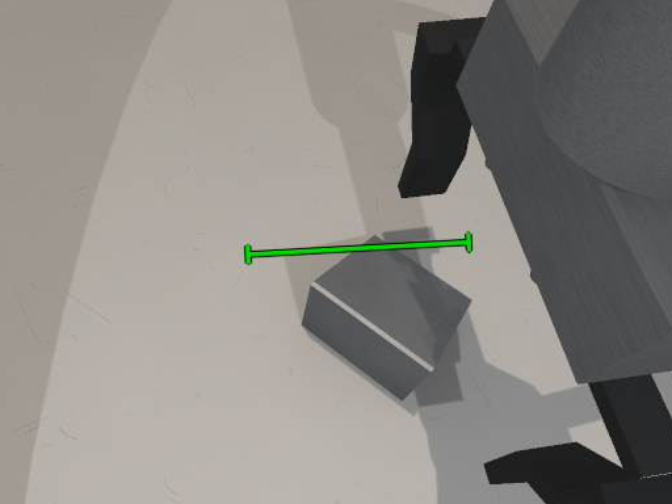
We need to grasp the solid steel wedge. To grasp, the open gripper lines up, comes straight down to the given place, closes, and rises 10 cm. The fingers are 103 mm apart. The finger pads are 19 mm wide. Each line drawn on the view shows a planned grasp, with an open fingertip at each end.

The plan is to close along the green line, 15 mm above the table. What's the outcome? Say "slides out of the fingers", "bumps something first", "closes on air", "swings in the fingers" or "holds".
slides out of the fingers
